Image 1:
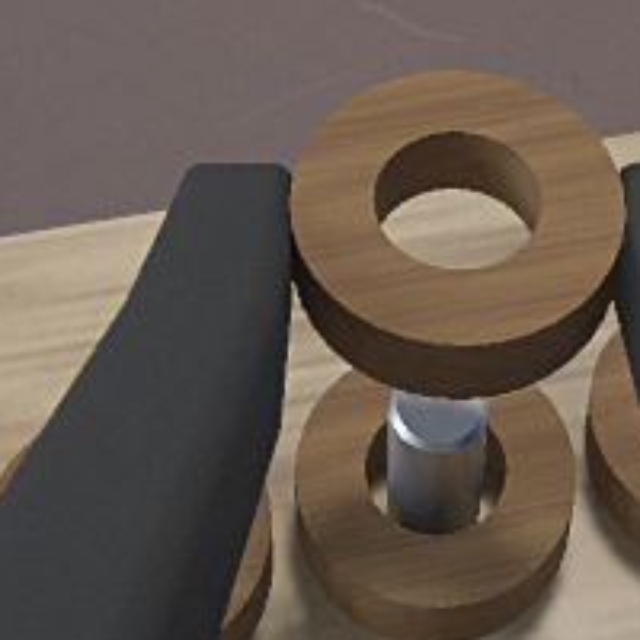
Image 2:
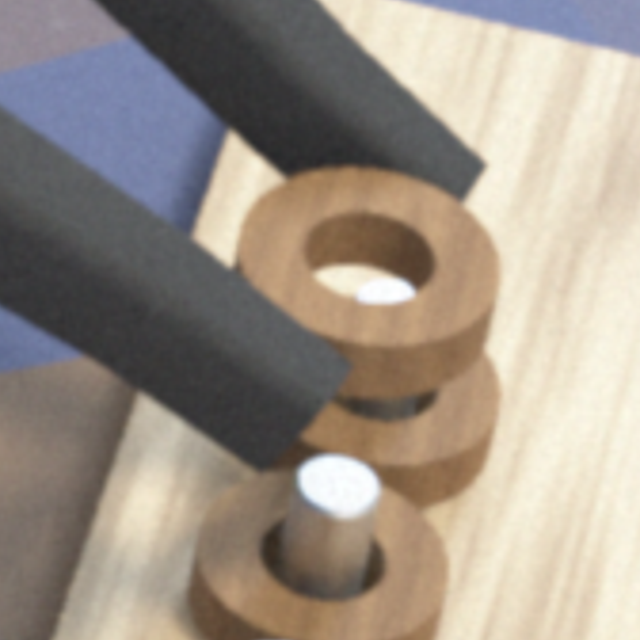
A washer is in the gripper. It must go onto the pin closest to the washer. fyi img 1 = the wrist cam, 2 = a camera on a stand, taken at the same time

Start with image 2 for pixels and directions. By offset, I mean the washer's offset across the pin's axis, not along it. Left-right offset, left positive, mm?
1.3 mm

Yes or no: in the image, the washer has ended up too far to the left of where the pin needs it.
Yes
